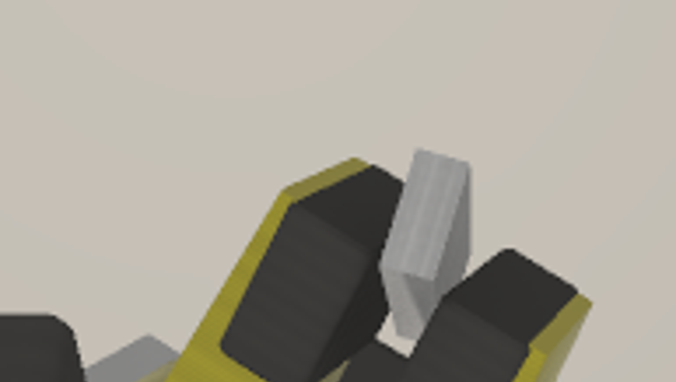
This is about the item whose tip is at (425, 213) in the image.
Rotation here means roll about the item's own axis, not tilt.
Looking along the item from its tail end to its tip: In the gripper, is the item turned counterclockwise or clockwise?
Clockwise

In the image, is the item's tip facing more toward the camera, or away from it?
Toward

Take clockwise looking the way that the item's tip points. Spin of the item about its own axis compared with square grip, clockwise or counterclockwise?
Clockwise

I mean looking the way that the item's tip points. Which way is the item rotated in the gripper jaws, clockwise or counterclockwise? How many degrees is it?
Clockwise, 15.9°
